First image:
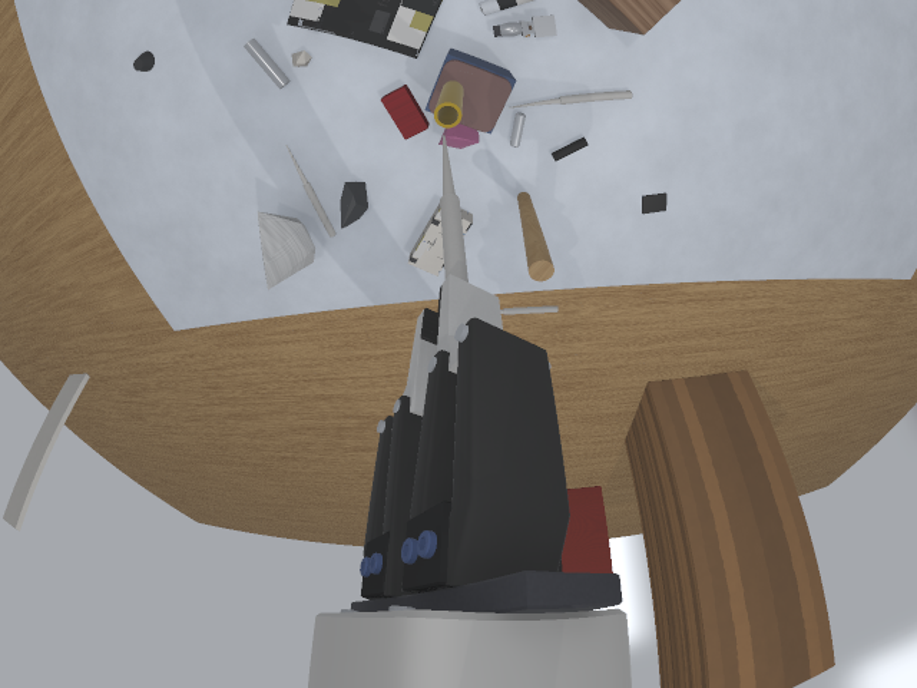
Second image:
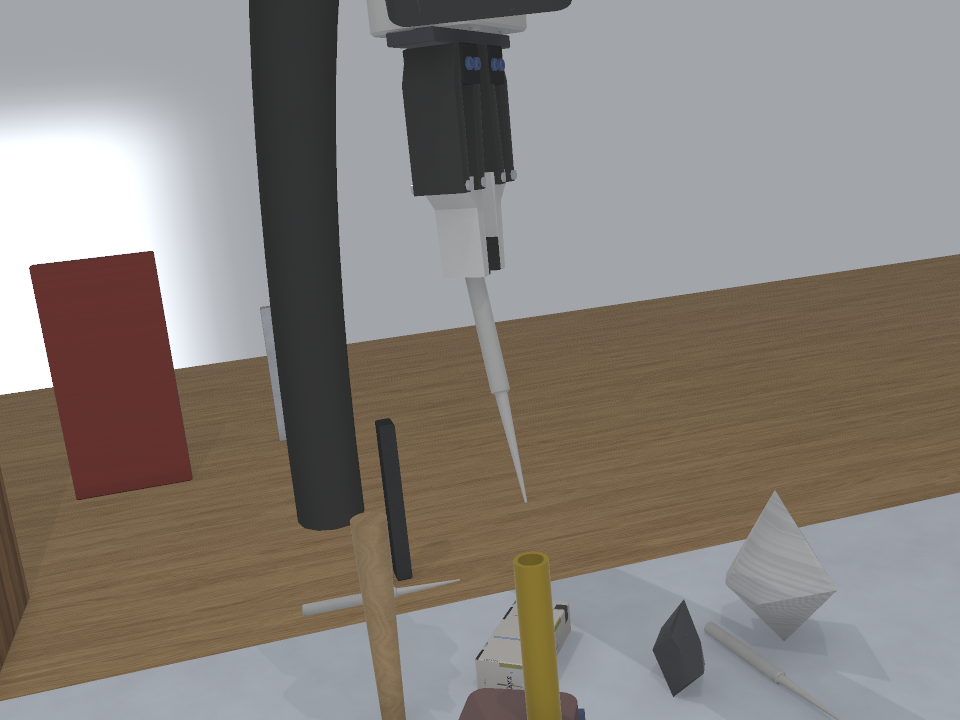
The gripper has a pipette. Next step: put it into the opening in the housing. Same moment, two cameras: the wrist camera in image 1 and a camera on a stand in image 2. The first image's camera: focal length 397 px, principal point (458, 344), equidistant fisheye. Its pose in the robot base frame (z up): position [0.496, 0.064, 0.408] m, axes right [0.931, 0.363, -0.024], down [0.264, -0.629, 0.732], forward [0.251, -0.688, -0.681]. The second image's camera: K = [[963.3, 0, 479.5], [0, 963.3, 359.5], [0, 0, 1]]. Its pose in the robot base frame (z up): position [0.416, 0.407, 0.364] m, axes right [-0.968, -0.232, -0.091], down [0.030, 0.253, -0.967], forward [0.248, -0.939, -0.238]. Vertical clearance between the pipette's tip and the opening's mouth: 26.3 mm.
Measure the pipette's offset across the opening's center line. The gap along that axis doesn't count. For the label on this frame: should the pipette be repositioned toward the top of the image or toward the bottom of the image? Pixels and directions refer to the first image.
Top

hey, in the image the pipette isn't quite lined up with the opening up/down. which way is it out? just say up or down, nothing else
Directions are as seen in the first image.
down

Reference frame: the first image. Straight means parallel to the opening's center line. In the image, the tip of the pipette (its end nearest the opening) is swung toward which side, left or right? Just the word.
left

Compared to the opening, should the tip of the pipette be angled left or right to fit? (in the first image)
Right.

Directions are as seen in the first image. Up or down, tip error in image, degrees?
Up 17°

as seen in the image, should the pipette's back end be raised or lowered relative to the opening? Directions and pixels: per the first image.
it should be raised.
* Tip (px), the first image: (443, 136)
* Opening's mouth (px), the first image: (447, 115)
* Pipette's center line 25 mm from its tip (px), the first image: (446, 163)
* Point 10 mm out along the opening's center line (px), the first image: (446, 119)
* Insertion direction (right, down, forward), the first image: [0.02, -0.73, 0.68]
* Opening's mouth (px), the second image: (530, 559)
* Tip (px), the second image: (526, 502)
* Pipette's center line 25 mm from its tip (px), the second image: (514, 449)
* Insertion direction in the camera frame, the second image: [0.09, 0.97, 0.24]
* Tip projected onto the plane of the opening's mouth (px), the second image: (530, 554)
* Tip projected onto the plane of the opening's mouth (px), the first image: (446, 123)
